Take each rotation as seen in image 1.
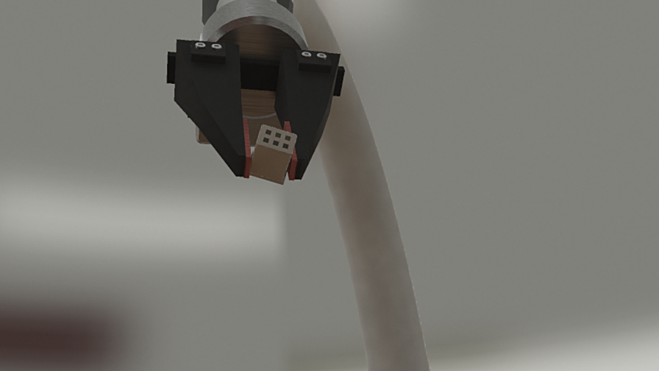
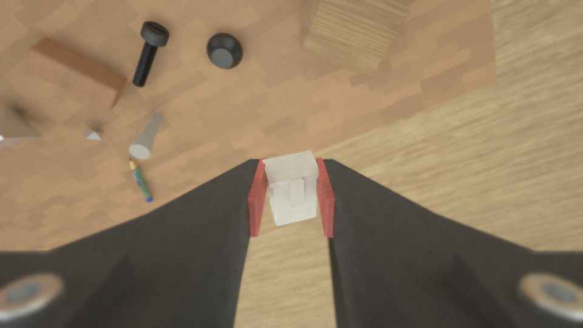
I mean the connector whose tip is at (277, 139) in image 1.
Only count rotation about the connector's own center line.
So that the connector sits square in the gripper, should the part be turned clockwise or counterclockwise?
Counterclockwise
